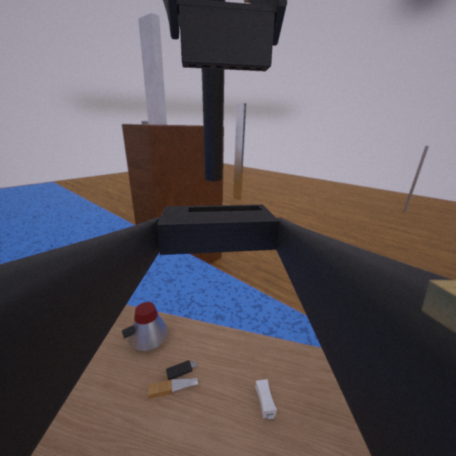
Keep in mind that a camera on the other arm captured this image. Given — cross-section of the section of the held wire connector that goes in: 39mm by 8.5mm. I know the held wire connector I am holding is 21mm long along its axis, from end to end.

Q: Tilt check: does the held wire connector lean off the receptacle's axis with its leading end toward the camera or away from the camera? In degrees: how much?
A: 0.0°

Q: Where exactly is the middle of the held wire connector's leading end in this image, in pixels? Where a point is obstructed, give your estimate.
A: x=226, y=67

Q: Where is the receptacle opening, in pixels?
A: x=225, y=208

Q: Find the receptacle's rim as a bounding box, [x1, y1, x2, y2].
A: [188, 205, 262, 212]

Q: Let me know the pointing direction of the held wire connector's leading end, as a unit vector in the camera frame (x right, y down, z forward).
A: [-0.01, 0.94, 0.35]

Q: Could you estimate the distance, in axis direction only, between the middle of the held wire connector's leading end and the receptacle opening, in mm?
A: 65.7 mm

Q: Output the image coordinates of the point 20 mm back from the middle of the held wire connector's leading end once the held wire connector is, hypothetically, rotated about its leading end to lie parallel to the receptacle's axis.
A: x=226, y=11

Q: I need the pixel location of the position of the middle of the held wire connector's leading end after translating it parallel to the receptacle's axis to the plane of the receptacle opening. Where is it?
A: x=225, y=208

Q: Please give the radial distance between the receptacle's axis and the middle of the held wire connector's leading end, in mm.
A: 0.0 mm
